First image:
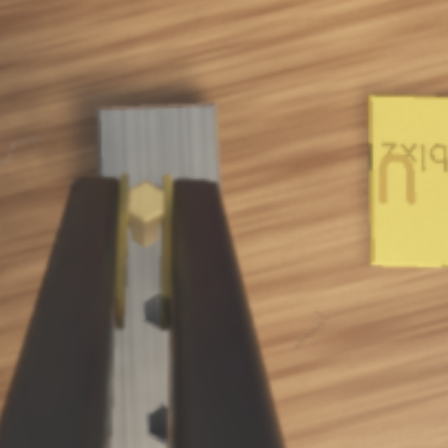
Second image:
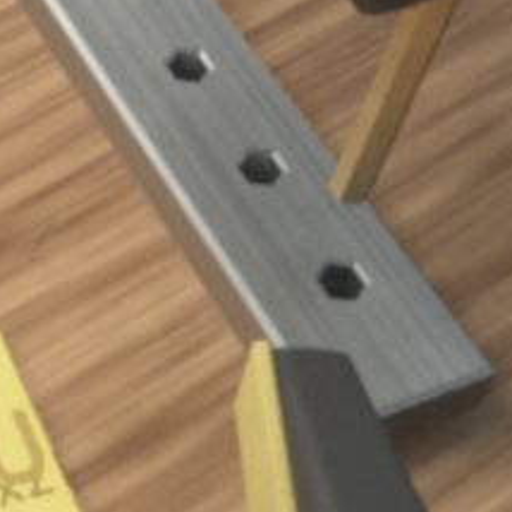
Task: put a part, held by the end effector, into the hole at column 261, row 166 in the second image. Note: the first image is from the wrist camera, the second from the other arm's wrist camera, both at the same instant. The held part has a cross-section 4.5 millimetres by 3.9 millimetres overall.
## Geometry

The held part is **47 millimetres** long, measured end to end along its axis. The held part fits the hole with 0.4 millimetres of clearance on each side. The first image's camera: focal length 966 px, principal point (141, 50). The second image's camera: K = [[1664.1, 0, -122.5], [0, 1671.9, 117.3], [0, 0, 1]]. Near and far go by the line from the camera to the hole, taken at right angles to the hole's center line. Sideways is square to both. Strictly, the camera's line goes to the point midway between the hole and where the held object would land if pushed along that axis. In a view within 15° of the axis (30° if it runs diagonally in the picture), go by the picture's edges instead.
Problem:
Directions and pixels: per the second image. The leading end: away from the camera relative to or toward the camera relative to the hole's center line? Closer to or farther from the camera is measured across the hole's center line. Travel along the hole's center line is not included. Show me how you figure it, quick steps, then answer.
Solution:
Leading end at (349, 190), hole at (261, 166)
Gap along the axis ≈ 9.0 mm
Pushed straight in, it lands at (331, 239)
Its miss has a component of 47.8 px toward the camera
Scale that way ≈ 6.6 px/mm
Offset = 47.8 / 6.6 = 7.2 mm
So: toward

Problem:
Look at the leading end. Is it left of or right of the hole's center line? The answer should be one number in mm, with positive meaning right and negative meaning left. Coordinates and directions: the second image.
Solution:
10.0

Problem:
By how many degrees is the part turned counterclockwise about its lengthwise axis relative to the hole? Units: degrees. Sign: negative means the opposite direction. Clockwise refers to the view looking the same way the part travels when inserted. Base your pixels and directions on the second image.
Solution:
-4

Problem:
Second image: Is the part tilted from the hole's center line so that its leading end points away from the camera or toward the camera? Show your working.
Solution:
If it were straight, the part would be seen about 41° from end-on
It's seen about 38° from end-on
Its tail end leans 41 - 38 = 3° toward the camera, so its leading end points away from the camera
So: away

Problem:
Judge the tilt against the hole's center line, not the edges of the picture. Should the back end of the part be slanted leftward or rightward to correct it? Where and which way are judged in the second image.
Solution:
It should be slanted leftward.
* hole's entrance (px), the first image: (159, 309)
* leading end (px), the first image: (144, 233)
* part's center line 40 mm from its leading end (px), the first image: (145, 207)
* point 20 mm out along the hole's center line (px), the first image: (160, 319)
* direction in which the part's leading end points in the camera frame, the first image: [0.00, 0.26, 0.97]
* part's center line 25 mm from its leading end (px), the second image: (413, 44)
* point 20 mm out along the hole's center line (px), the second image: (296, 50)
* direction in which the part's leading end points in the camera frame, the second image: [-0.03, 0.60, 0.80]
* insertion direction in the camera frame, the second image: [-0.02, 0.65, 0.76]
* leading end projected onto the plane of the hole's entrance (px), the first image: (145, 233)

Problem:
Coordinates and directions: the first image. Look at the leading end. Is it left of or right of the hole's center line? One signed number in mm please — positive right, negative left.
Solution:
-2.3

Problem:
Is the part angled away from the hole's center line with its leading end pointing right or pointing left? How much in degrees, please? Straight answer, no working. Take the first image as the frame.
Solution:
left, 1°
